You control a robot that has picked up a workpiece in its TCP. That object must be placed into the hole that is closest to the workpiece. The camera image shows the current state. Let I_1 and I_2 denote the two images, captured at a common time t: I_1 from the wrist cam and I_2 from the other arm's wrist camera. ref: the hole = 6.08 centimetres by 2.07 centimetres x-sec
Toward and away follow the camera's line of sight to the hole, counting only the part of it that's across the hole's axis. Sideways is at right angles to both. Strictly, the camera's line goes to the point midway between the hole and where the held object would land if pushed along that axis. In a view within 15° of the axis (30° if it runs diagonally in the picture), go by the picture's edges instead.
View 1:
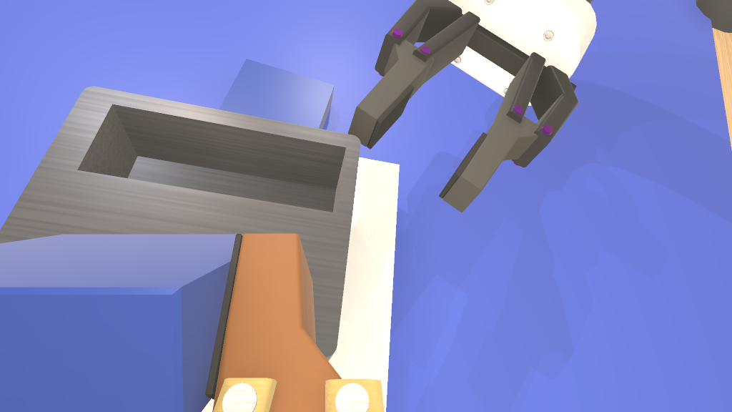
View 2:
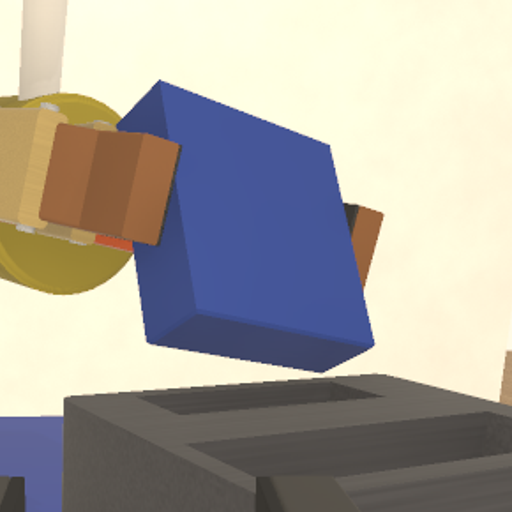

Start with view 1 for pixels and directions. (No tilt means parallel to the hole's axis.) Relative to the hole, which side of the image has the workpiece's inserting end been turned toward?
Right

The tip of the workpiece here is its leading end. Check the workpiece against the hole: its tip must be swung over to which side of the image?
Left

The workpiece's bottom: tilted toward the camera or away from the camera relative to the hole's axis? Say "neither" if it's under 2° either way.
Away

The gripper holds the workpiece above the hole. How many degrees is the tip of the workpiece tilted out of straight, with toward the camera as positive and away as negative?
-21°

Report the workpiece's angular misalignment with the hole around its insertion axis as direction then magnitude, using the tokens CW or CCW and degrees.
CCW 8

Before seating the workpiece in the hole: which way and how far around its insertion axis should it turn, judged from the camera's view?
clockwise 8°

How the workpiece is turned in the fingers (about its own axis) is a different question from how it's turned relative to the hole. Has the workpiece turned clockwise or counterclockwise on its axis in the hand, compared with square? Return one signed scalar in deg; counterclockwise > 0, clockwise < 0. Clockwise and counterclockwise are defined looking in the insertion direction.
0

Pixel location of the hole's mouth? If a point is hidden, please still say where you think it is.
(183, 282)

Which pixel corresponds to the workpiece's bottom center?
(174, 268)

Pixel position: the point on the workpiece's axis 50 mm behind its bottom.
(21, 331)

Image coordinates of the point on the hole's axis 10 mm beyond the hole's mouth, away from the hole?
(176, 270)

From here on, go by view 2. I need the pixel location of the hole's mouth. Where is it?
(263, 396)

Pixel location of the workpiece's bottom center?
(266, 346)

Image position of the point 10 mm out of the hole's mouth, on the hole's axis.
(266, 356)

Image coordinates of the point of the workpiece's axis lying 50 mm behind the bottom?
(233, 171)

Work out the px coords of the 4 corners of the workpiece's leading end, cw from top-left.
(151, 344), (197, 313), (371, 348), (322, 373)

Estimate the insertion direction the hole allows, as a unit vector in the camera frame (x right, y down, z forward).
[-0.04, 0.97, 0.24]

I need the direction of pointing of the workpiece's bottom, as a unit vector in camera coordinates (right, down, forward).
[0.12, 0.94, -0.31]

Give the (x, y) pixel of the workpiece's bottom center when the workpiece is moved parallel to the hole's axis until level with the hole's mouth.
(262, 396)

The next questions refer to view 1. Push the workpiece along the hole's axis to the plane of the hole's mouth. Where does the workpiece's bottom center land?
(183, 283)
